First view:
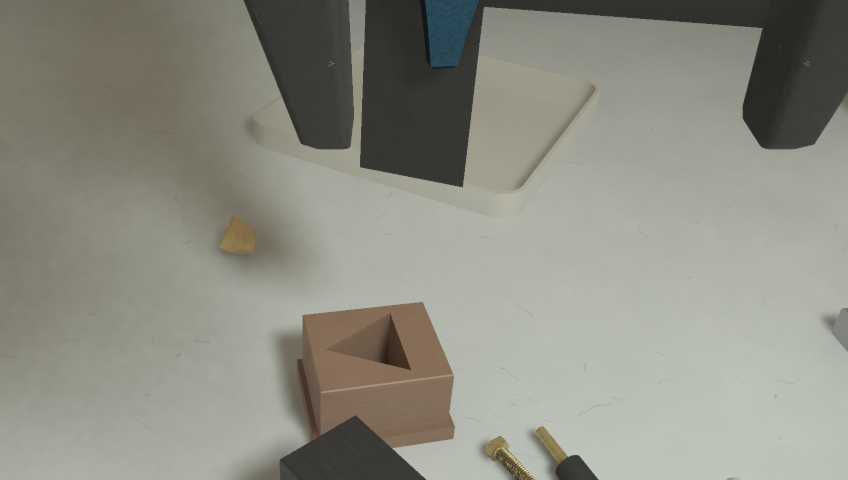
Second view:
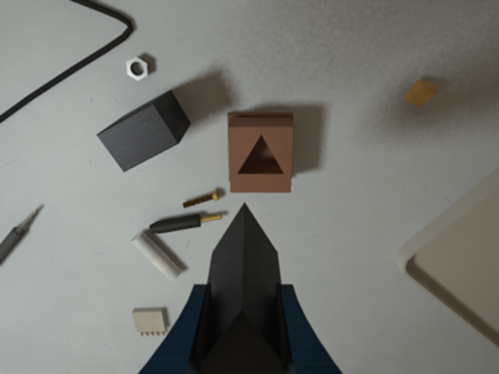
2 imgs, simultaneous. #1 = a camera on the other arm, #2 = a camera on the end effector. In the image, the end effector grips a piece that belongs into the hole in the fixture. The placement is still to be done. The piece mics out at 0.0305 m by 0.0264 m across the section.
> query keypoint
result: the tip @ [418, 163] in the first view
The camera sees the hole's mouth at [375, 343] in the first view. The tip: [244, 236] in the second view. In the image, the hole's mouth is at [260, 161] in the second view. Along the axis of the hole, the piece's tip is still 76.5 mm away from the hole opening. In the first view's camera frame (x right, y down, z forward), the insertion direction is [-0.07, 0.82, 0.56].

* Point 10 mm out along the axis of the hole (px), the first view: [376, 321]
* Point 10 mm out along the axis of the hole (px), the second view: [261, 166]
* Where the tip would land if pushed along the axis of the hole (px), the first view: [403, 358]
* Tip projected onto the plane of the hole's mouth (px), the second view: [246, 172]
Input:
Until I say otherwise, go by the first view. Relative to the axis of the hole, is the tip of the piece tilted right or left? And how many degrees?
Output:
0.0°
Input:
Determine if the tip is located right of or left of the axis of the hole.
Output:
Right
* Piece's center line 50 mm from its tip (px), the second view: [242, 320]
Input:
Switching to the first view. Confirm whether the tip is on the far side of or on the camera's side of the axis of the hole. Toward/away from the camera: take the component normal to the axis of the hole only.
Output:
Camera's side
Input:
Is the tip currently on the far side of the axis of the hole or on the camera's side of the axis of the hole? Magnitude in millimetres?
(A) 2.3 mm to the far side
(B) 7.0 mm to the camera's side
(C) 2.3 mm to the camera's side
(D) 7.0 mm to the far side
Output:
B
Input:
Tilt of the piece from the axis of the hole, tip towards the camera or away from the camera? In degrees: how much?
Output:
0.0°
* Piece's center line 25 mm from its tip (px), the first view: [425, 83]
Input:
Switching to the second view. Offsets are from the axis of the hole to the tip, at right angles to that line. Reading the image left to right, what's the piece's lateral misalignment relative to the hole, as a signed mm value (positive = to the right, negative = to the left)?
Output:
-9.7 mm
